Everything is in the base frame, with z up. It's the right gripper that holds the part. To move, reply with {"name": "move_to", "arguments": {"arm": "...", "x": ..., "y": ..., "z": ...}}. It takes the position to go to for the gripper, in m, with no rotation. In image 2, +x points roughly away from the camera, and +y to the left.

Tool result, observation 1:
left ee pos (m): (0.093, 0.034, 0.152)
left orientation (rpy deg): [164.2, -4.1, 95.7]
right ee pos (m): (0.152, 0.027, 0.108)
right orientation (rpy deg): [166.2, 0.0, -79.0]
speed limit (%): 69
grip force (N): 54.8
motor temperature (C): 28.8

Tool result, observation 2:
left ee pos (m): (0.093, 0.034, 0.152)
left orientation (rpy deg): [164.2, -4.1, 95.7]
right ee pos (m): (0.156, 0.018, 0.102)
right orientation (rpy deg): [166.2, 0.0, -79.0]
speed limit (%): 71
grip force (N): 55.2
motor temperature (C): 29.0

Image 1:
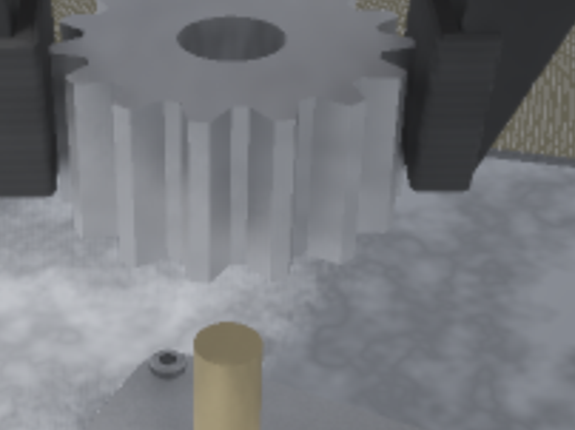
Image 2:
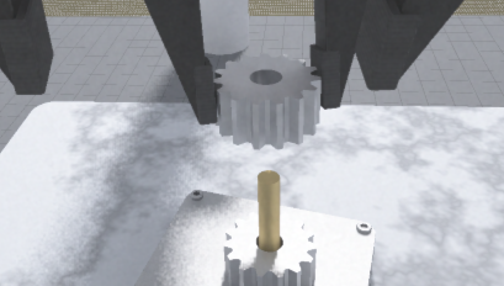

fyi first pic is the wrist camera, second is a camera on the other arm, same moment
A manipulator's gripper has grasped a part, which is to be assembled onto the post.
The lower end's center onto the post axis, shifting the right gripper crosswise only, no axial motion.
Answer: {"name": "move_to", "arguments": {"arm": "right", "x": 0.154, "y": 0.018, "z": 0.102}}
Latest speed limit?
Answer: 71%
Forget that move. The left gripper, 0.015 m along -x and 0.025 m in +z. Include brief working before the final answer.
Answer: Now at (0.093, 0.034, 0.152)
Move by (-0.015, 0.000, 0.025)
x: 0.093 - 0.015 = 0.078
y: 0.034 + 0.000 = 0.034
z: 0.152 + 0.025 = 0.177
Answer: {"name": "move_to", "arguments": {"arm": "left", "x": 0.078, "y": 0.034, "z": 0.177}}
